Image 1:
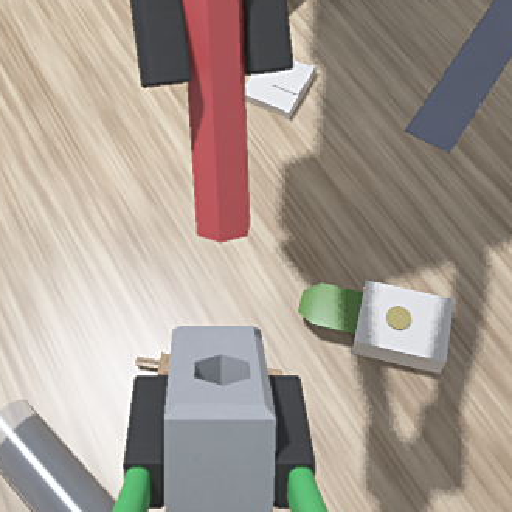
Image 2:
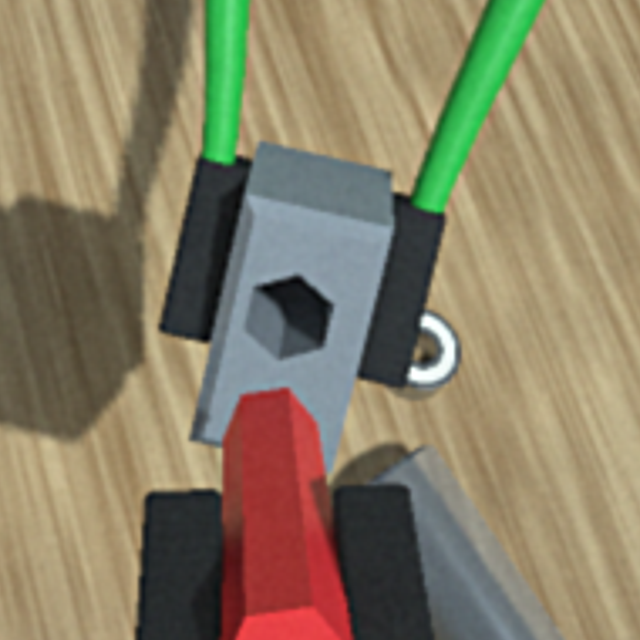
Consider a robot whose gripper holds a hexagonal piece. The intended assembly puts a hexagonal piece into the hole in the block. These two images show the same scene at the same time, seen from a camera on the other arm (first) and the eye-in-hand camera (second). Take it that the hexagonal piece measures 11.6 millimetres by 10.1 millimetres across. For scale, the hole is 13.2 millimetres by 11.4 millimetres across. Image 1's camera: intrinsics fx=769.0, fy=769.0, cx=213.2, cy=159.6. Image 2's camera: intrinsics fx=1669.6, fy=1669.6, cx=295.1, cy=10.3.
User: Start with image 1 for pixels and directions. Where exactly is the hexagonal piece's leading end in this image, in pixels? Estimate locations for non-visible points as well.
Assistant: (223, 229)

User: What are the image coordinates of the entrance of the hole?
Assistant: (222, 369)

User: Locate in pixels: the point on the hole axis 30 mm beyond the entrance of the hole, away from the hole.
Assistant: (224, 230)

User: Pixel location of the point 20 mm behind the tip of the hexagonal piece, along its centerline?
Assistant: (219, 135)

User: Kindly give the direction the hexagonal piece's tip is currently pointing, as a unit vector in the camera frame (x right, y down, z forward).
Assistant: [0.05, 0.93, 0.37]

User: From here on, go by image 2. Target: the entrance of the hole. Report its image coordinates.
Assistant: (288, 317)

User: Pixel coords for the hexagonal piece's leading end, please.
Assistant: (270, 430)

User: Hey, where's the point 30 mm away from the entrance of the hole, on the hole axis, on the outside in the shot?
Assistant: (274, 416)

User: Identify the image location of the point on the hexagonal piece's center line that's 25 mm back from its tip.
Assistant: (276, 511)

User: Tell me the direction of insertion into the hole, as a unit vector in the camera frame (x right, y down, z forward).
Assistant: [0.05, -0.22, 0.97]

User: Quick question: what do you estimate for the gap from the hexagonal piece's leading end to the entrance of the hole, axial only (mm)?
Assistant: 29

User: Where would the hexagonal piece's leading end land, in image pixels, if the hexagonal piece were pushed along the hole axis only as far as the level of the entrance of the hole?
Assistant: (284, 331)

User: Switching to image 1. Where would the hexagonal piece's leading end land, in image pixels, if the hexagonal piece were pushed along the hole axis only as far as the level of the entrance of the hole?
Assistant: (222, 364)

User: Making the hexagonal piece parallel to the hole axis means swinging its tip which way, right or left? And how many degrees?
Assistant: 3° left

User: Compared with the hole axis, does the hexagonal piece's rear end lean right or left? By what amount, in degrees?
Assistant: 3° left

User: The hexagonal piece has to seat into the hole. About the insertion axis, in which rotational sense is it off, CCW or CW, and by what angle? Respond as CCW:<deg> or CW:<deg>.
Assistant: CW:9

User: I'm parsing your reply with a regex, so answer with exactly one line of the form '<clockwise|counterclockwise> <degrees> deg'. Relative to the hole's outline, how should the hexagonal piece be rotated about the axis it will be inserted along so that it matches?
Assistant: counterclockwise 9 deg

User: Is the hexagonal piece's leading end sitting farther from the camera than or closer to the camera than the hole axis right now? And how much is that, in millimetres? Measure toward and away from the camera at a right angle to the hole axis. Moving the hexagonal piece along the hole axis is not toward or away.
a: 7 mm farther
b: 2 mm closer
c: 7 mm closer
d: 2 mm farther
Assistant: d

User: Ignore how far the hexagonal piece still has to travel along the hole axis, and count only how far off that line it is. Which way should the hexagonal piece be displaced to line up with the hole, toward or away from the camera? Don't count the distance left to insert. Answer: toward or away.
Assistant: toward

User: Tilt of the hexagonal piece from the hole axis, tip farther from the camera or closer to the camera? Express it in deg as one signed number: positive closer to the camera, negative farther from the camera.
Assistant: -8

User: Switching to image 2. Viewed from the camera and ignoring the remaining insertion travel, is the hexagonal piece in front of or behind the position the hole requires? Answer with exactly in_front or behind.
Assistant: behind

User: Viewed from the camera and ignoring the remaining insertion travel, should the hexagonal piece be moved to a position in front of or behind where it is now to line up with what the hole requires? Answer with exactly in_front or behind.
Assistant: in_front
